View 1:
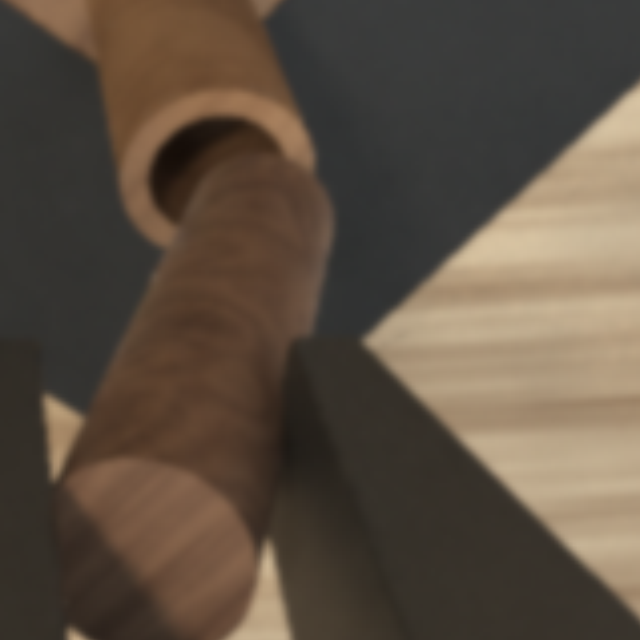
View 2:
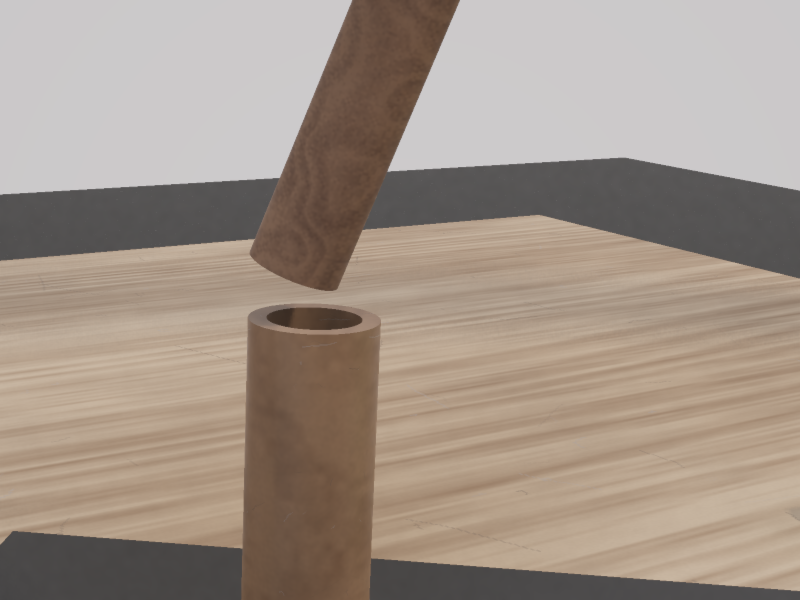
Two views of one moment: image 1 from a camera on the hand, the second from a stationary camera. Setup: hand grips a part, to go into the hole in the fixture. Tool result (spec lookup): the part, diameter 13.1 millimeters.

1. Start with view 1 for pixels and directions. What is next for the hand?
Swing the part's back end 11.2° right and 17.2° to the far side, pivoting on its tip. Shift the part 3 mm left and 2 mm to the near side. Then slide it straight in.
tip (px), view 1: x=260, y=221
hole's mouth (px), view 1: x=217, y=176
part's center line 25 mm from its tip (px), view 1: x=226, y=317
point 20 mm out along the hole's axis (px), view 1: x=250, y=292
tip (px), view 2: x=293, y=269
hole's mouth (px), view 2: x=314, y=318
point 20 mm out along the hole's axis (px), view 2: x=319, y=175
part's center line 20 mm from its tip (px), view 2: x=349, y=136
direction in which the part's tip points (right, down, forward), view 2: [-0.39, 0.89, 0.23]
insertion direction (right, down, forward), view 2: [-0.04, 0.97, 0.22]
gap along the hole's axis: 7 mm
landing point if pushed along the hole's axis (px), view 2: x=292, y=319
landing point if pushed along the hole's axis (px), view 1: x=248, y=183
